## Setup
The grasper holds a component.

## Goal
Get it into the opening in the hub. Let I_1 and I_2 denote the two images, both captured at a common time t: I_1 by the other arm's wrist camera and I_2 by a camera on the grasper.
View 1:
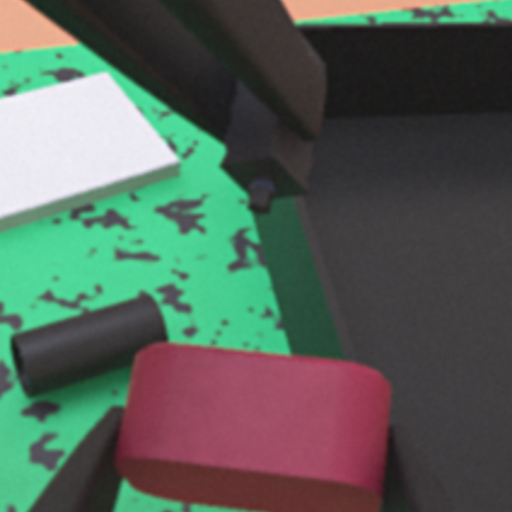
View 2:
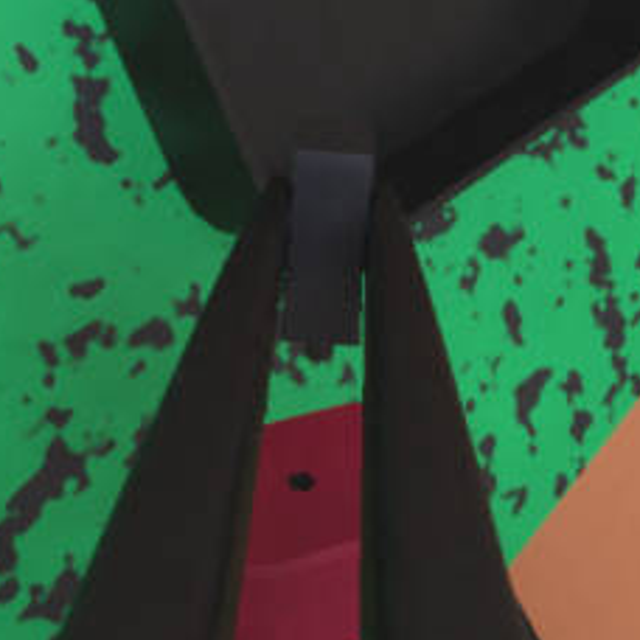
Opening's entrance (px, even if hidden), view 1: (251, 378)
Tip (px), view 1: (258, 209)
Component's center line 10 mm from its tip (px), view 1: (268, 153)
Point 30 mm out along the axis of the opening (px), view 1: (278, 197)
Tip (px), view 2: (318, 355)
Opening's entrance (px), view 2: (301, 481)
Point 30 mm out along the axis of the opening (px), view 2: (316, 288)
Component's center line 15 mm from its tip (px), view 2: (326, 247)
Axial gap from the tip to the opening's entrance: 24 mm
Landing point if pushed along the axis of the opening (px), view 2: (305, 515)
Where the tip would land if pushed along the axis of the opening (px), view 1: (233, 363)
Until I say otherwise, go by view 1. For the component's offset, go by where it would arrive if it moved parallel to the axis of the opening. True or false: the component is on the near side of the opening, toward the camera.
True
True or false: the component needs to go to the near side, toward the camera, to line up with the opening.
False
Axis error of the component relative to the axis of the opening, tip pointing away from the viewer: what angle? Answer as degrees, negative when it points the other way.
-1
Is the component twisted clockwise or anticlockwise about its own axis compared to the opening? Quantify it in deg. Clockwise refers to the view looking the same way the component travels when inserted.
Hard to tell from this view: probably between 41° clockwise and 10° clockwise. A closer look or another angle would help.
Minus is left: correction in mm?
3 mm
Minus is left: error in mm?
-3 mm
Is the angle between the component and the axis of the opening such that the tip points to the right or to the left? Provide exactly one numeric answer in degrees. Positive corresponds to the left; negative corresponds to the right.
1
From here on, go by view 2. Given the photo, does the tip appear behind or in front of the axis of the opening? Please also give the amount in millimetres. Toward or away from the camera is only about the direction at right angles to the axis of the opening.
6 mm in front
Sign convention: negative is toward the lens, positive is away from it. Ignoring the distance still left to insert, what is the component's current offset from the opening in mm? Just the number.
-6
